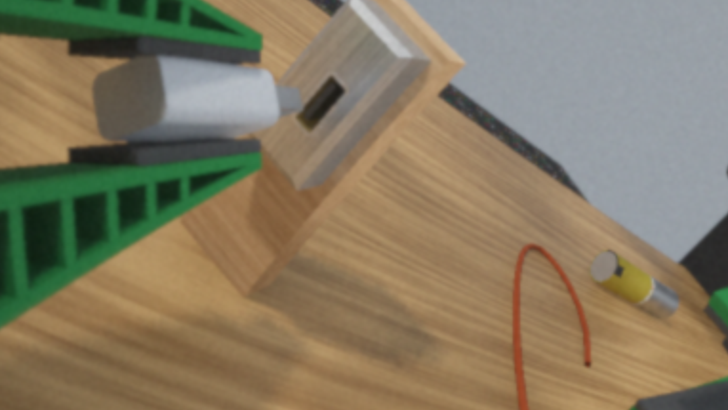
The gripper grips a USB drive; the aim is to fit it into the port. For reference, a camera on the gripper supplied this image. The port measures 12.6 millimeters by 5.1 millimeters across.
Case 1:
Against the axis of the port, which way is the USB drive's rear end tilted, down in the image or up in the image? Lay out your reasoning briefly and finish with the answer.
Tip at (275, 107)
30 mm back along its center line: (188, 101)
If it were straight, that would be at (190, 108)
The difference has a component of 6.7 px up in the image
At about 6.29 px/mm, that's 6.7 / 6.29 = 1.1 mm
Its rear end leans asin(1.1 / 30) = 2° that way, so its tip points down in the image
Answer: up

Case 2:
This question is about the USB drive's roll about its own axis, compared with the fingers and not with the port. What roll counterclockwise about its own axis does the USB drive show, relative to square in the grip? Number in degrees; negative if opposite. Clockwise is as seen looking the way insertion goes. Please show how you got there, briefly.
Across its tip, its midline runs from (273, 95) to (278, 118)
Square in the fingers, that would run from (276, 95) to (275, 118)
So it's rolled about 15° counterclockwise
Answer: 15

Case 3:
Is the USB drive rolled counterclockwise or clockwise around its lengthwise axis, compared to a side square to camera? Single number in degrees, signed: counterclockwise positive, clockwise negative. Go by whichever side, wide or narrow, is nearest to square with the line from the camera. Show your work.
Across its tip, its midline runs from (273, 95) to (278, 118)
Square to the camera, that would run from (276, 95) to (275, 118)
So it's rolled about 18° counterclockwise
Answer: 18

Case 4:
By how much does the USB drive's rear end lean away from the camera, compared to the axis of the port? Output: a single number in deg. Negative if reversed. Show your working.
If it were straight, the USB drive would be seen about 29° from end-on
It's seen about 30° from end-on
Its rear end leans 30 - 29 = 1° farther from the camera, so its tip points closer to the camera
Answer: 1

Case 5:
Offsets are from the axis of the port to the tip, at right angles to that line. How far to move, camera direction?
4.3 mm toward the camera.

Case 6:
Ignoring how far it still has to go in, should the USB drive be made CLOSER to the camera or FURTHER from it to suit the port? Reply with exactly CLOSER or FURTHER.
CLOSER

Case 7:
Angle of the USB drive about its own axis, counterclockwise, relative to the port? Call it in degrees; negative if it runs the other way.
-31

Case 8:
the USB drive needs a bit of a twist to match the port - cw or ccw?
ccw
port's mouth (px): (320, 104)
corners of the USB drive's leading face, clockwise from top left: (248, 103), (299, 87), (303, 110), (253, 126)
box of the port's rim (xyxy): [294, 73, 347, 134]
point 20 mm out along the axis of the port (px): (274, 104)
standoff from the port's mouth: 11.8 mm
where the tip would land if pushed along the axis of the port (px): (302, 106)
